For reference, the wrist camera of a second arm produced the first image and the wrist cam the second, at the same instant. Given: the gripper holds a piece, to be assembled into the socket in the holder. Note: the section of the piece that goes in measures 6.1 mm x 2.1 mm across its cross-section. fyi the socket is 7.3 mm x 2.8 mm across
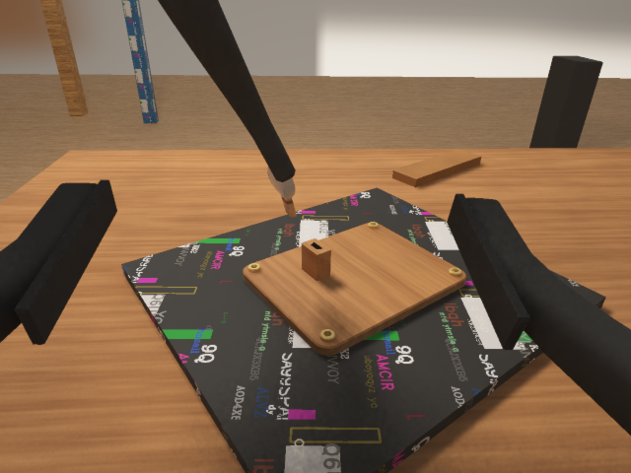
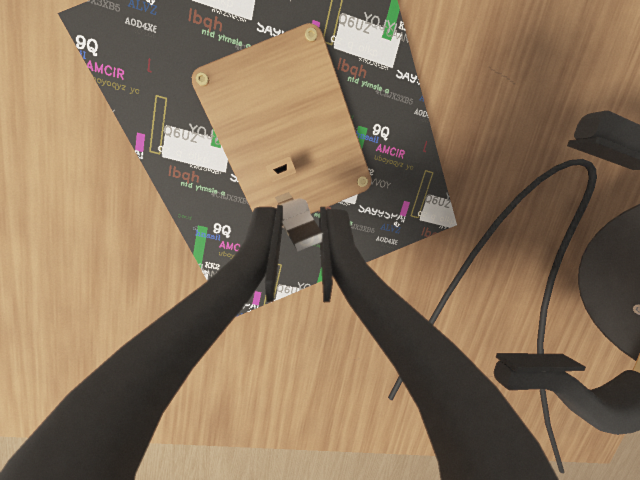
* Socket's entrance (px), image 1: [316, 246]
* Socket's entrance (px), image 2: [281, 169]
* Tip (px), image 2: [282, 196]
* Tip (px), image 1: [290, 213]
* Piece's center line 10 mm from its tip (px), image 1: [285, 195]
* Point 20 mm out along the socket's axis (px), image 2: [278, 168]
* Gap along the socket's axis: 1.7 cm
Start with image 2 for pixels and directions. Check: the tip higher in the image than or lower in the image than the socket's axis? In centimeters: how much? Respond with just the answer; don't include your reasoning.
Lower, 1.1 cm
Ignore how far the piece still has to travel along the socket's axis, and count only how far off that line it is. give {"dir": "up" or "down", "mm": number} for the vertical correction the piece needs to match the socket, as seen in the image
{"dir": "up", "mm": 11}
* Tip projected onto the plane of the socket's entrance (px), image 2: [283, 193]
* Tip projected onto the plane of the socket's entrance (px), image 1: [291, 250]
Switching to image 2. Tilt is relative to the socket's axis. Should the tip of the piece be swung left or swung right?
It should be swung right.
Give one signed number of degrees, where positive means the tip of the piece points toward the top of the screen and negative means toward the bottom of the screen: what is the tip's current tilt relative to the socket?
14
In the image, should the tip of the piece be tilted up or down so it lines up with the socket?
down
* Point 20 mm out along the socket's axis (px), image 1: [316, 204]
